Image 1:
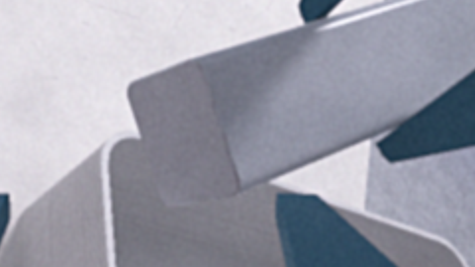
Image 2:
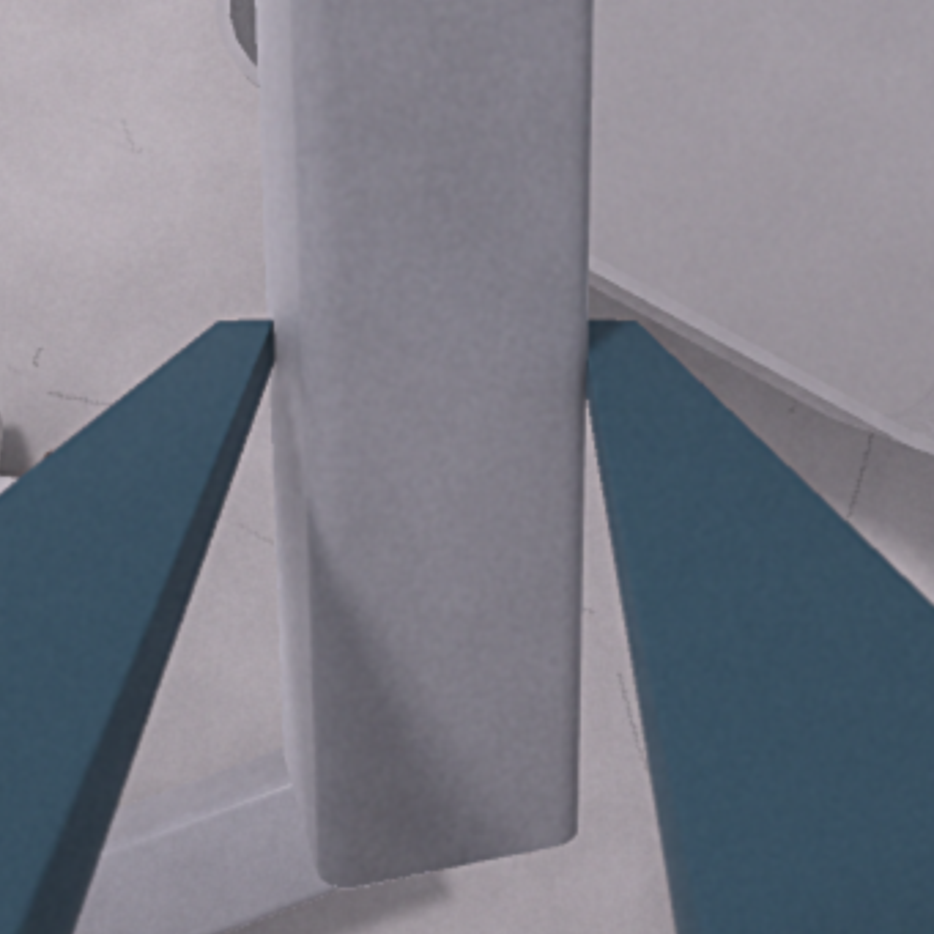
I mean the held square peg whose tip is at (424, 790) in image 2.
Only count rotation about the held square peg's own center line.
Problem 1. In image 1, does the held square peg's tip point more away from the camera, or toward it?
toward
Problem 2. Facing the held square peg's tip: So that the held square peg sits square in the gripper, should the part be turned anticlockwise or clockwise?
anticlockwise
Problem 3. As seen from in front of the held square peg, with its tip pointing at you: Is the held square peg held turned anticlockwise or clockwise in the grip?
clockwise
